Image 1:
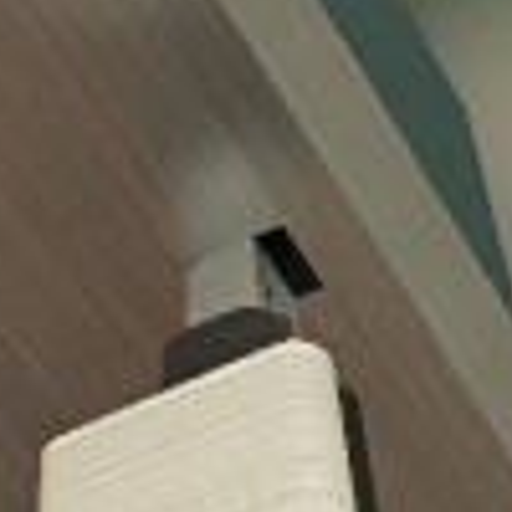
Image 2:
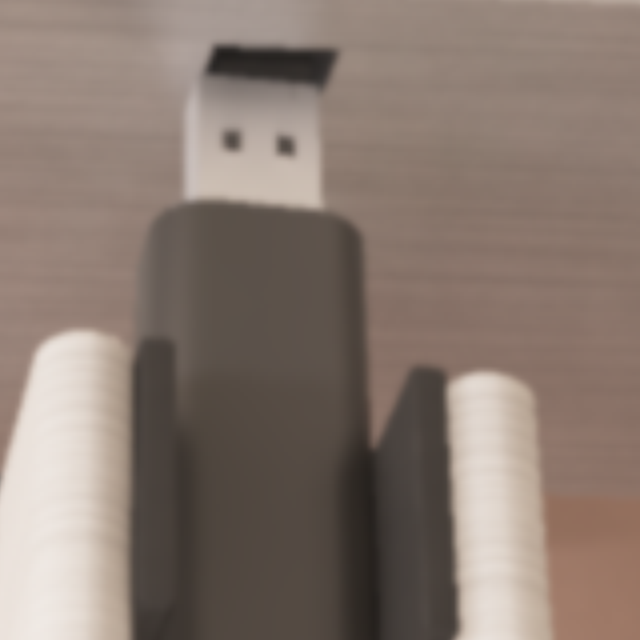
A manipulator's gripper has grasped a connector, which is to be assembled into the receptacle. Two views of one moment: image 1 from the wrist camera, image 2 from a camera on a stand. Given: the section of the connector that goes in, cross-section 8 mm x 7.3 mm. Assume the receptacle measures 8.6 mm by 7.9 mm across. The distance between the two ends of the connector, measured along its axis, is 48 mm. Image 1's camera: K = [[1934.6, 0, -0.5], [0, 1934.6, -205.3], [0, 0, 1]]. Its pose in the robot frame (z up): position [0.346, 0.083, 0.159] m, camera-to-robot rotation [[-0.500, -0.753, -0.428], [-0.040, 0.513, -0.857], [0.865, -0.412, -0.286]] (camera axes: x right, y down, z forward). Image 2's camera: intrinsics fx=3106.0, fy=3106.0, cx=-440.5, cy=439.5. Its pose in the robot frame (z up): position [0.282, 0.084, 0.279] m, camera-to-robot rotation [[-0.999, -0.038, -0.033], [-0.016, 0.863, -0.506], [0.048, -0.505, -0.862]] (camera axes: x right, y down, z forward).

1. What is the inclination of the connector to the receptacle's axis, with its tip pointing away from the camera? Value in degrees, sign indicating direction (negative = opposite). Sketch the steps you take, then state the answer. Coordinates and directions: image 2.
If it were straight, the connector would be seen about 54° from end-on
It's seen about 50° from end-on
Its tail end leans 54 - 50 = 4° toward the camera, so its tip points away from the camera
Answer: 4
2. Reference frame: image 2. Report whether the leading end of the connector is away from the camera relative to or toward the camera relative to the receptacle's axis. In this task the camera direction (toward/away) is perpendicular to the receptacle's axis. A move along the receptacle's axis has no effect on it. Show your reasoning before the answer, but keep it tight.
Image 2: tip at (245, 111), receptacle at (263, 82)
Image 1: tip at (236, 281), receptacle at (264, 271)
Let g be the gap along the axis, d the offset away from image 2's camera, and s the offset to the right in image 2
s ≈ -1.4 mm
In image 2 it looks 1.8 mm out along the axis: 0.81 g + 0.59 d = 1.8
In image 1 it looks -2.5 mm across the axis (right is positive): -0.78 d + 0.63 s = -2.5
Solving: g = 0.7 mm, d = 2.1 mm
Answer: Away
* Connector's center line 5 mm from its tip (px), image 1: (240, 319)
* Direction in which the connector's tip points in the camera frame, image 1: [0.05, -0.42, 0.91]
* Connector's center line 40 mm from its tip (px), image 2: (253, 618)
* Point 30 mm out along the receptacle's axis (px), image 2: (310, 467)
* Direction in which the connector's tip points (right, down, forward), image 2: [0.11, -0.83, 0.54]
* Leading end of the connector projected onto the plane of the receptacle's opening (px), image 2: (244, 103)
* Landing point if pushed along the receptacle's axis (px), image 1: (236, 276)
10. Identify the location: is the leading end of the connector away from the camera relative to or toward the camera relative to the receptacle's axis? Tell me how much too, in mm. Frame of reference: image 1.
Away, 0.3 mm
